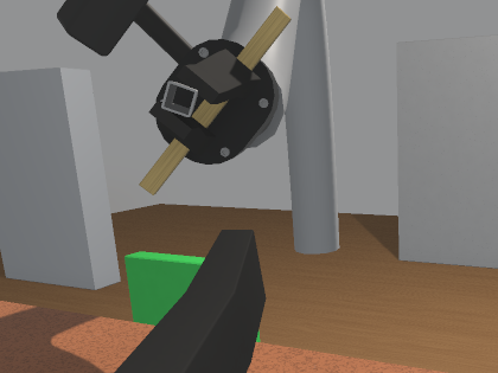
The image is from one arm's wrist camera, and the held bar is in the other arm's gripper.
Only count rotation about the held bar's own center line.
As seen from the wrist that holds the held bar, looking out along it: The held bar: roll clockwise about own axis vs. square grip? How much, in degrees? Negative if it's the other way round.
19.9
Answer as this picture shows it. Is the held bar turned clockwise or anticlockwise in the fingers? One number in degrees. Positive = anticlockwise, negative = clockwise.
19.9
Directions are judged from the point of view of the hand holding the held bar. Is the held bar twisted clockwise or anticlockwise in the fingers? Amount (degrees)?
clockwise, 19.9 degrees
